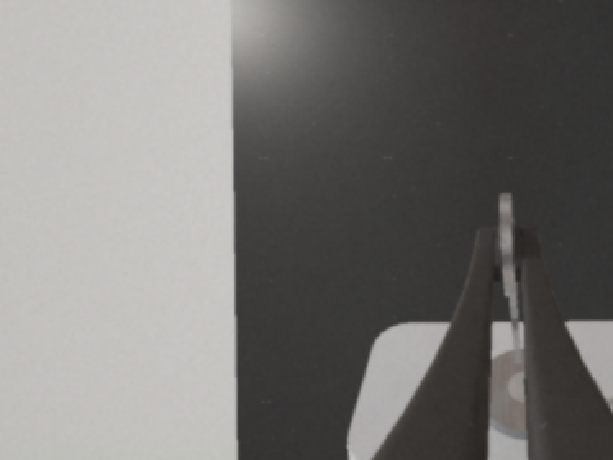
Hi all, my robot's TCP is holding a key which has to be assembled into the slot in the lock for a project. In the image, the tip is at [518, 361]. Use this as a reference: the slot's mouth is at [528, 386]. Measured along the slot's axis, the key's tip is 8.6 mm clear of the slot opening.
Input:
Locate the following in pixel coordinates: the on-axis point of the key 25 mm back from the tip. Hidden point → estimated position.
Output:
[512, 295]
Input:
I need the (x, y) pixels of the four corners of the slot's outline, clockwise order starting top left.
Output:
[523, 377], [531, 377], [532, 395], [524, 395]
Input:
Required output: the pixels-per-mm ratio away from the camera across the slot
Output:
2.6
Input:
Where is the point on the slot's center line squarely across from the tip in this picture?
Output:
[528, 364]
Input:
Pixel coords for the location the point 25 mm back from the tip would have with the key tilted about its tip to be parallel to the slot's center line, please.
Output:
[519, 293]
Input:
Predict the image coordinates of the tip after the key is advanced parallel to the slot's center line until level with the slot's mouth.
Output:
[517, 383]
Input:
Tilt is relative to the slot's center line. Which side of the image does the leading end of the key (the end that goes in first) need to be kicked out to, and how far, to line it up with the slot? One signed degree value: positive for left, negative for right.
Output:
4°
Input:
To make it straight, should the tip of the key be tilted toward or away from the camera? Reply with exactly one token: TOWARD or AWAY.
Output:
TOWARD
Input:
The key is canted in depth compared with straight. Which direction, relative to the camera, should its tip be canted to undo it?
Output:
Toward the camera
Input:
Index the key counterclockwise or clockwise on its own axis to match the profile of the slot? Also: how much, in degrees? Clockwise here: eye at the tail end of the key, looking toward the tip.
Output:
1° counterclockwise
